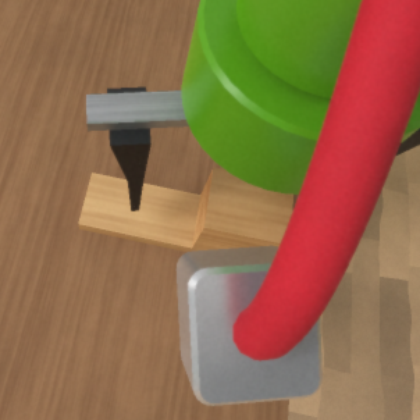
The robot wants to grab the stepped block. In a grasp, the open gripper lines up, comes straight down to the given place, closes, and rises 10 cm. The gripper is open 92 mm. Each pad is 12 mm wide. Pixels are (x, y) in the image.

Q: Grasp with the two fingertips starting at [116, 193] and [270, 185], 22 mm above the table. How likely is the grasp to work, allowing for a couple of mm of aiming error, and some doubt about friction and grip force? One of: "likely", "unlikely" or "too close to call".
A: unlikely
